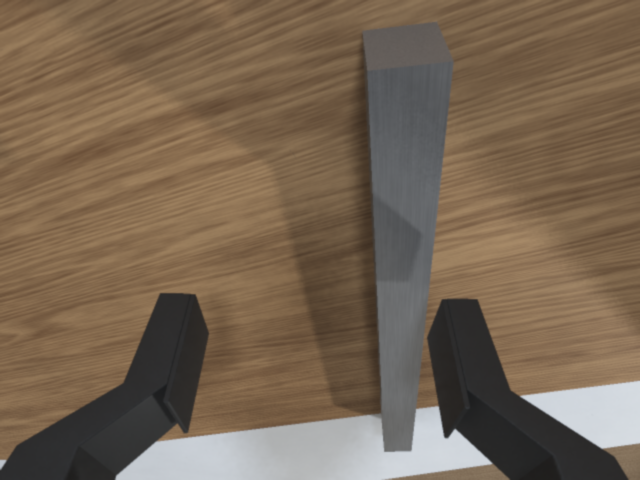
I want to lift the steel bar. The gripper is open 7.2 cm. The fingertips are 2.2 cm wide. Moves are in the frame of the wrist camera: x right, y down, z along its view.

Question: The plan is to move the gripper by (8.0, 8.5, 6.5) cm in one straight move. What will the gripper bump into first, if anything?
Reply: Nothing

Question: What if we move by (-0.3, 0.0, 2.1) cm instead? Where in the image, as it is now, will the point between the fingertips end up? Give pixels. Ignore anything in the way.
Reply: (309, 306)
